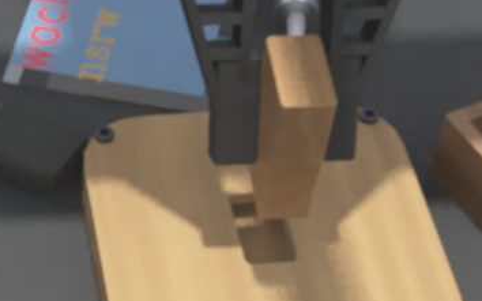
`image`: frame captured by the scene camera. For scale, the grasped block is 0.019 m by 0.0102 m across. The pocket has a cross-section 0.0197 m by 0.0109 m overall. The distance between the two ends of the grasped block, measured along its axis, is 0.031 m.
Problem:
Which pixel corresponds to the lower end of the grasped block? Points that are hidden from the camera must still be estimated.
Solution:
(276, 183)

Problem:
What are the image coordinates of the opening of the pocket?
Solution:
(262, 227)

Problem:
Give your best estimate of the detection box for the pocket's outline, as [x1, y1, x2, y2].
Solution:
[227, 190, 299, 265]

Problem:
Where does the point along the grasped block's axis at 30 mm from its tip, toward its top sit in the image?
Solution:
(300, 73)

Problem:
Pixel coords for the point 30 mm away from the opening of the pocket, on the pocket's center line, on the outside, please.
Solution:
(282, 122)

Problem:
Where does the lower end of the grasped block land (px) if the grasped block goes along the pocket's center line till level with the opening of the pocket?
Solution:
(267, 229)

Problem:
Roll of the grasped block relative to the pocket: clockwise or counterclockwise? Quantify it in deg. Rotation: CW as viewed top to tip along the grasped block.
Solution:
Clockwise, 2.8°

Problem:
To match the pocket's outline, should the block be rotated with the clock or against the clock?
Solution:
against

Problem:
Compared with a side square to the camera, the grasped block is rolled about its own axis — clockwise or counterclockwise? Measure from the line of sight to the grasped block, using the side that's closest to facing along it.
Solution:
Counterclockwise

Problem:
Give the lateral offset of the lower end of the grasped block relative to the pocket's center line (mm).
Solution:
1.2 mm
